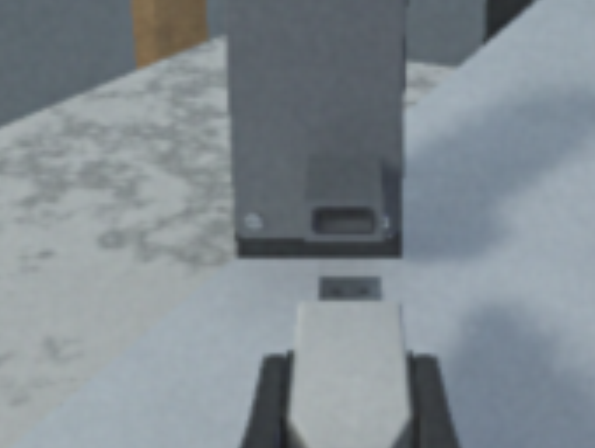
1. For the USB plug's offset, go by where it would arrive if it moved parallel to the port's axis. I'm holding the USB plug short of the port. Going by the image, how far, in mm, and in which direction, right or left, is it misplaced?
1 mm, right
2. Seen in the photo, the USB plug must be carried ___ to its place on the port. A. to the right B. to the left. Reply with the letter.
B
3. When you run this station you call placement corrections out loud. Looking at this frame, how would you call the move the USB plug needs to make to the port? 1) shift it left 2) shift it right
1
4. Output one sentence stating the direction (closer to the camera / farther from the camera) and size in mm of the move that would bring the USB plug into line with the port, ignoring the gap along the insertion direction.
Move it 3 mm farther from the camera.
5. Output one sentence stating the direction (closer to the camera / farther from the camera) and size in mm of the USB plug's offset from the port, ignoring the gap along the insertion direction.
The USB plug is 3 mm closer to the camera.
